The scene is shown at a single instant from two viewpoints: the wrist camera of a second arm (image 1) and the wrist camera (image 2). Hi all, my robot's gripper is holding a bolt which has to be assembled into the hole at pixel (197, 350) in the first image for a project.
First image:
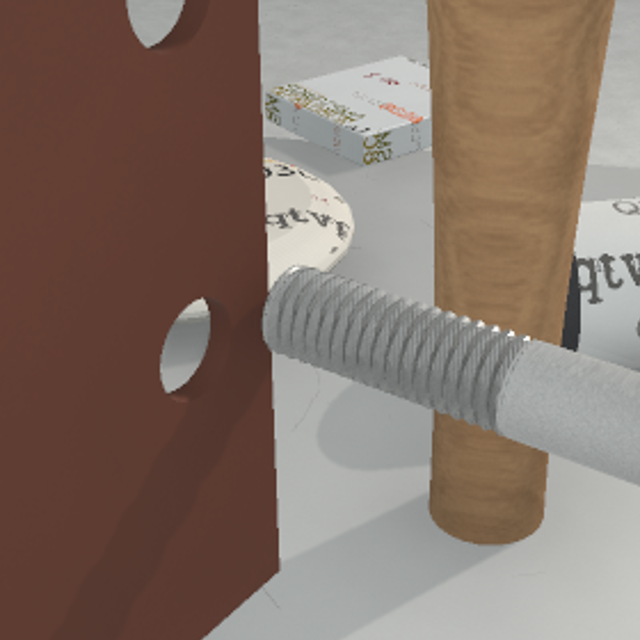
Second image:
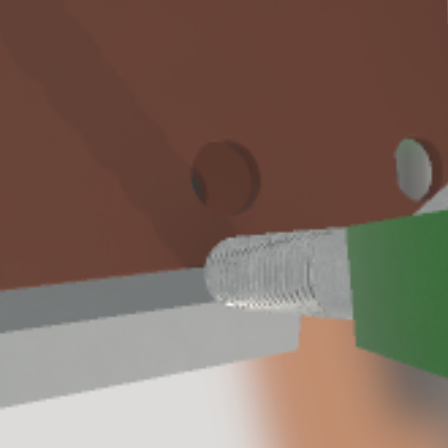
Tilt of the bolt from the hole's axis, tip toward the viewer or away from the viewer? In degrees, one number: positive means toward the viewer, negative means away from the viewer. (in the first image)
+2
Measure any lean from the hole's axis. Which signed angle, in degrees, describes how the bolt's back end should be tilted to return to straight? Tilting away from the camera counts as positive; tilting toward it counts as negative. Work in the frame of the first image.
-2°
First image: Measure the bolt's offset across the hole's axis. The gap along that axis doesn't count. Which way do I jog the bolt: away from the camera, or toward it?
toward
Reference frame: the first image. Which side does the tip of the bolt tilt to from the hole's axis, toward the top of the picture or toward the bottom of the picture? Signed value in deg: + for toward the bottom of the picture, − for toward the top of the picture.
0
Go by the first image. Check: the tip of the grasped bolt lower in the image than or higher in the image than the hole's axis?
higher
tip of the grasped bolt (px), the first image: (287, 307)
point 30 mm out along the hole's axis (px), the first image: (354, 409)
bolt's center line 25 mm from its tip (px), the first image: (415, 351)
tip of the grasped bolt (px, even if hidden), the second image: (235, 272)
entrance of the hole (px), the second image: (226, 177)
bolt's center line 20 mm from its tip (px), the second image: (280, 273)
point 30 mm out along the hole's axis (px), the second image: (298, 156)
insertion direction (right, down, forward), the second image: [-0.54, 0.03, 0.84]
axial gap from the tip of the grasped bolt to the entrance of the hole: 1.8 mm
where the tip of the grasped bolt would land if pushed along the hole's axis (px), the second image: (231, 273)
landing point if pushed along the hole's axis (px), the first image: (278, 304)
